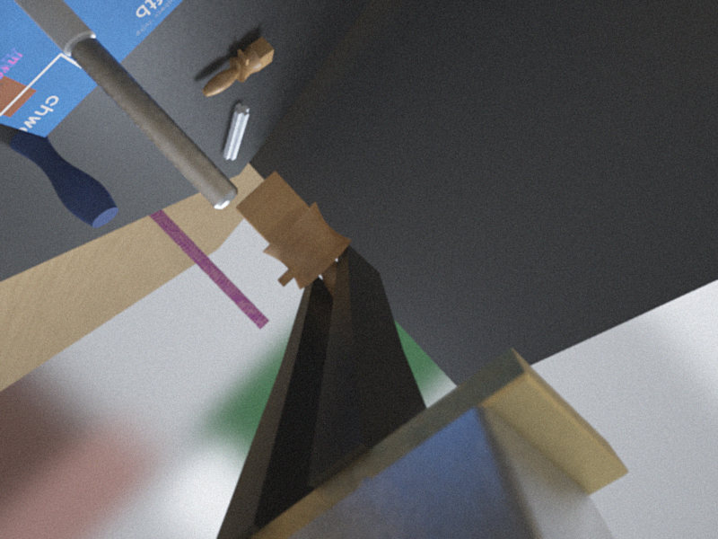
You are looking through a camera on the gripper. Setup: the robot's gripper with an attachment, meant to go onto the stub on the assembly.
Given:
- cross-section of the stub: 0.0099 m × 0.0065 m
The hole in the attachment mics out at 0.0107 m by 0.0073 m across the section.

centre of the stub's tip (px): (229, 201)
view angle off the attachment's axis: 86°
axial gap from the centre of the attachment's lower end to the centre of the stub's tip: 2 mm
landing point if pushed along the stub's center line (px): (251, 187)
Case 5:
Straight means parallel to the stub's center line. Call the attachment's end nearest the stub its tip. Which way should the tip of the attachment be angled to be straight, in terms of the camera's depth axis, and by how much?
Away from the camera, 7°
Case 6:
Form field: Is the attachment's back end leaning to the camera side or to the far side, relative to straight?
The back end leans 7° to the far side.
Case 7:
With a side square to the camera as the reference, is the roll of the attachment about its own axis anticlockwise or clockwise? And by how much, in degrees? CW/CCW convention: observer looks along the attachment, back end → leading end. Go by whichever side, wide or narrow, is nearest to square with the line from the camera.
5° clockwise
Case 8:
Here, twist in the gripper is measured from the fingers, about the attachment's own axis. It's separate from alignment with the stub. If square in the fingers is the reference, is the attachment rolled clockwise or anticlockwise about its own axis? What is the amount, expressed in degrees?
24° clockwise
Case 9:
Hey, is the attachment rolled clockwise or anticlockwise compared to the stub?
anticlockwise
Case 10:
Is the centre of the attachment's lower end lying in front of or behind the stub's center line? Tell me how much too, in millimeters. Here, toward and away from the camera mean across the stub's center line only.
7 mm behind
